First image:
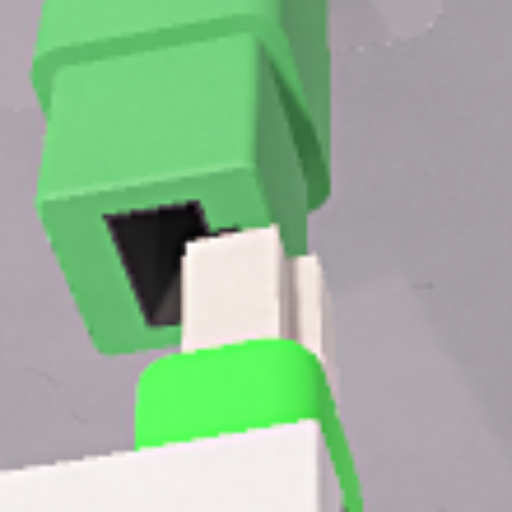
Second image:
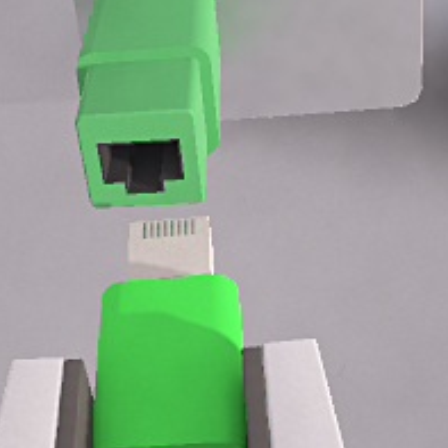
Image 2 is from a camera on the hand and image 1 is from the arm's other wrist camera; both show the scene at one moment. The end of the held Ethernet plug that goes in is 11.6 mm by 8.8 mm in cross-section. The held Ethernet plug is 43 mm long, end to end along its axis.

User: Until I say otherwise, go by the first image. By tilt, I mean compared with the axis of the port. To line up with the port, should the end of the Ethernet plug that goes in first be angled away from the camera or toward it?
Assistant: toward

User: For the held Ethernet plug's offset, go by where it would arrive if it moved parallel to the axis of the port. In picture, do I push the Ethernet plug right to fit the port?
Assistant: No

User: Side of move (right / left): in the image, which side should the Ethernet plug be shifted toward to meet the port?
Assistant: Left

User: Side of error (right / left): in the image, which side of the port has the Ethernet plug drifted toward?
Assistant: Right

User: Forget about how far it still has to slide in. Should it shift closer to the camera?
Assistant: No

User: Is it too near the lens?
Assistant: Yes
